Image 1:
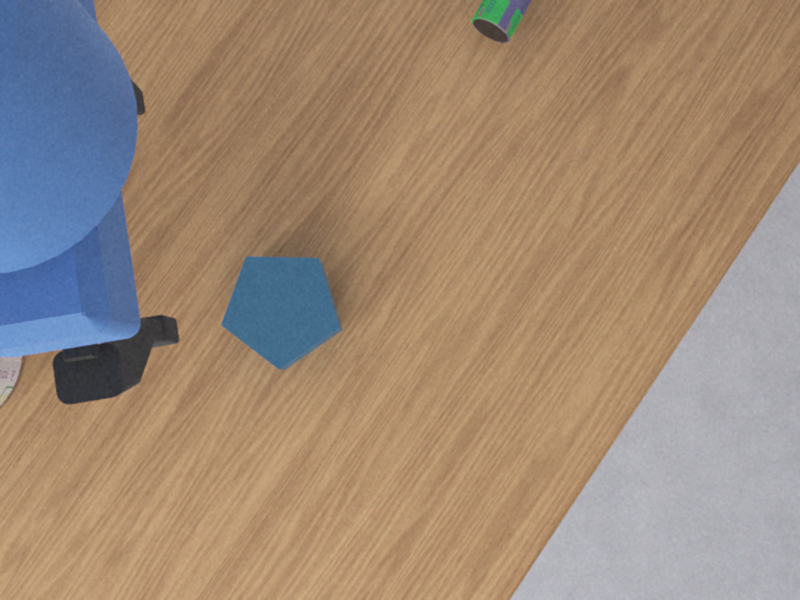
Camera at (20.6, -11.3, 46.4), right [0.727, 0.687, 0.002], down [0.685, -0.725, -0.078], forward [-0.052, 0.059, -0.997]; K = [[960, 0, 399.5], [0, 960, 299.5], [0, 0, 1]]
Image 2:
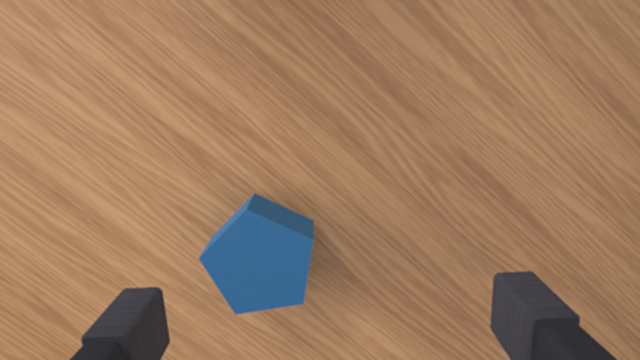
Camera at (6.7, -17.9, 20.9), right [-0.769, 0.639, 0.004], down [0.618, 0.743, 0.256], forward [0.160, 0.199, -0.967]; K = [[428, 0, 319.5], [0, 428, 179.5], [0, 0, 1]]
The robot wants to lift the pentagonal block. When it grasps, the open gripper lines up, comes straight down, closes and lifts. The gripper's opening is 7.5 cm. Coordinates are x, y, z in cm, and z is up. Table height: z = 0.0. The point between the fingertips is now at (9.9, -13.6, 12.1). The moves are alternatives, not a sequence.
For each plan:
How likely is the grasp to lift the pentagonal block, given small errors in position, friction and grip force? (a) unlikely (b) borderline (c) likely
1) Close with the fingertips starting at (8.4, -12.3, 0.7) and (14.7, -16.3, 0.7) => a
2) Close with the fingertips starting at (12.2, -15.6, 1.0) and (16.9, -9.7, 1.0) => c
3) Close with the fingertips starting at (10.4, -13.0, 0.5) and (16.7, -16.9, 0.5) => a
